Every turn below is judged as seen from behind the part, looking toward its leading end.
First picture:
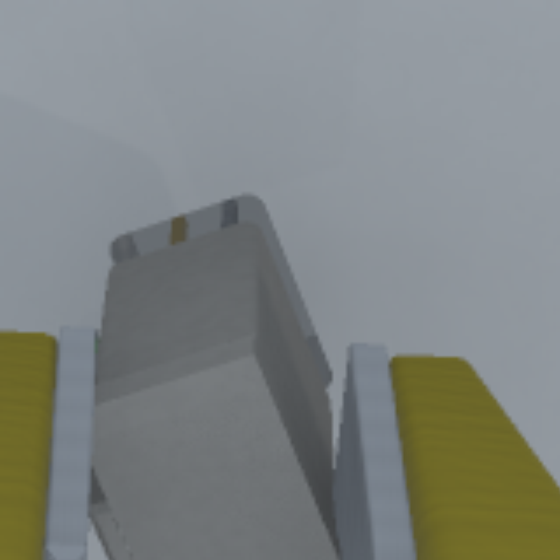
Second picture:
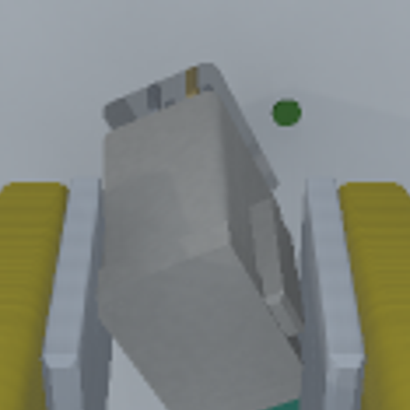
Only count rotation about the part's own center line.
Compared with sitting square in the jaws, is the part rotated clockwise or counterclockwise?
counterclockwise
